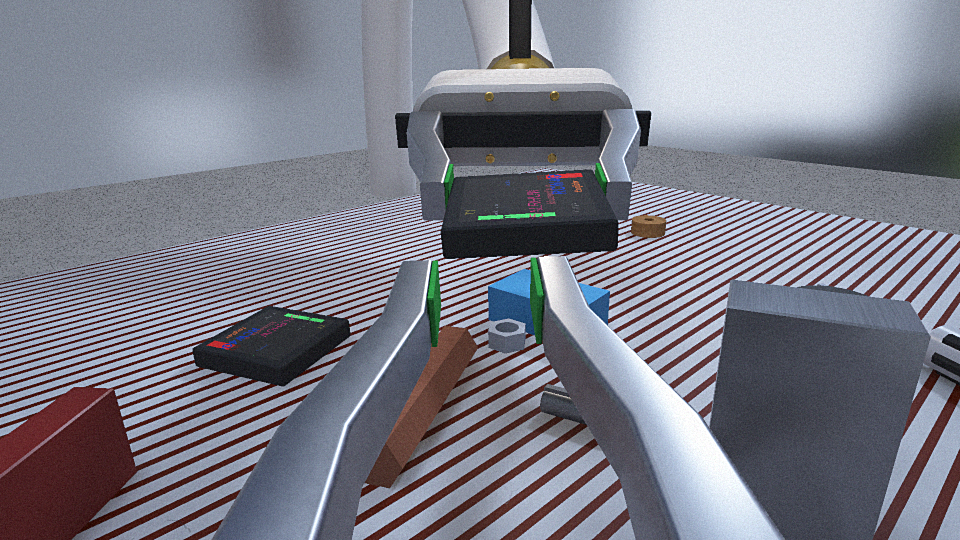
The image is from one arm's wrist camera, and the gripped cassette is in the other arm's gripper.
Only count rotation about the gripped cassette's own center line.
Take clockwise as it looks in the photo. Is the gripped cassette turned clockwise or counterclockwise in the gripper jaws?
counterclockwise
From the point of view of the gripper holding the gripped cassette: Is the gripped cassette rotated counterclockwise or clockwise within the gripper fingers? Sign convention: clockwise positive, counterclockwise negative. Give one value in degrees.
3
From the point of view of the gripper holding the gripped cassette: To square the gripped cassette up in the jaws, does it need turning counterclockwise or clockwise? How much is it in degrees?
3° counterclockwise
